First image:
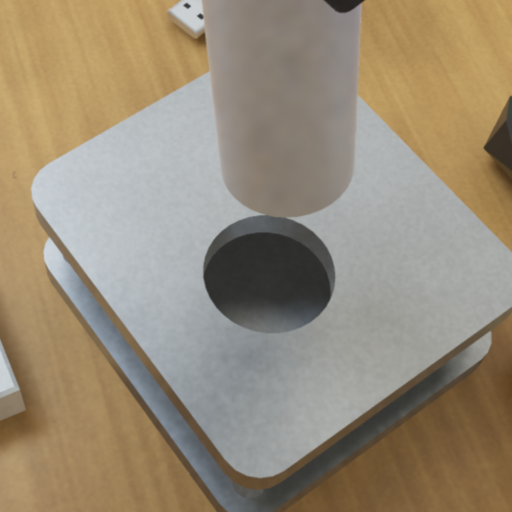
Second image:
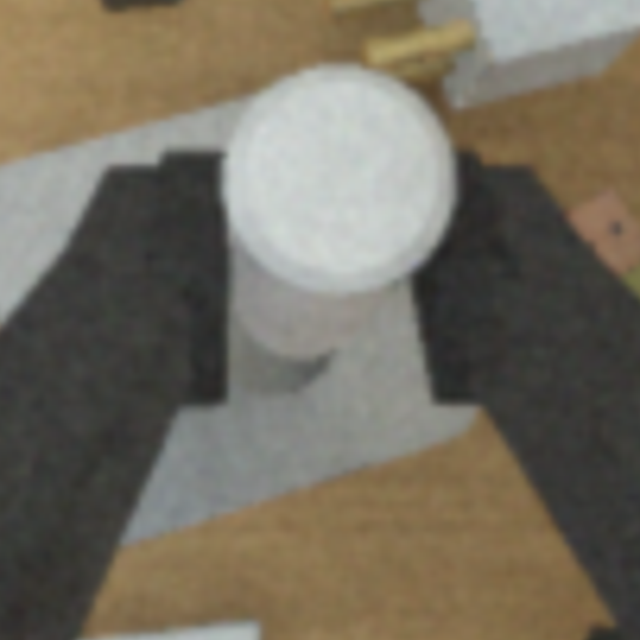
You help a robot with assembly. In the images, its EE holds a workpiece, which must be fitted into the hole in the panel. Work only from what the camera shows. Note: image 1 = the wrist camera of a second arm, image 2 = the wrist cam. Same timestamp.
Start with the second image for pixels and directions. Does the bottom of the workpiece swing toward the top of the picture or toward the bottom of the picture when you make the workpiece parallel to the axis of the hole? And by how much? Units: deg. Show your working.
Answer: Bottom at (302, 289)
50 mm back along its center line: (320, 234)
If it were straight, that would be at (388, 193)
The difference has a component of 42.5 px toward the bottom of the picture
At about 11.13 px/mm, that's 42.5 / 11.13 = 3.8 mm
Its top leans asin(3.8 / 50) = 4° that way, so its bottom points toward the top of the picture
Answer: down, 4 degrees
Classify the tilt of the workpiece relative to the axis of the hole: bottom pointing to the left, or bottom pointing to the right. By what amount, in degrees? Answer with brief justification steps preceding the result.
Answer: Bottom at (302, 289)
50 mm back along its center line: (320, 234)
If it were straight, that would be at (388, 193)
The difference has a component of 67.0 px to the left
At about 11.22 px/mm, that's 67.0 / 11.22 = 6.0 mm
Its top leans asin(6.0 / 50) = 7° that way, so its bottom points to the right
Answer: right, 7 degrees
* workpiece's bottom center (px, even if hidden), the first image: (287, 169)
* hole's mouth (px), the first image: (269, 272)
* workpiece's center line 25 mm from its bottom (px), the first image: (282, 23)
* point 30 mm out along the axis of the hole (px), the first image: (289, 158)
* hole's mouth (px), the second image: (271, 324)
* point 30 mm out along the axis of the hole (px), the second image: (306, 285)
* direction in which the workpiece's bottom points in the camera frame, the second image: [-0.03, 0.12, 0.99]
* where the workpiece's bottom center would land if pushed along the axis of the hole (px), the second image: (270, 324)
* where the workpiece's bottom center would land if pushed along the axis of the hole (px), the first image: (269, 271)
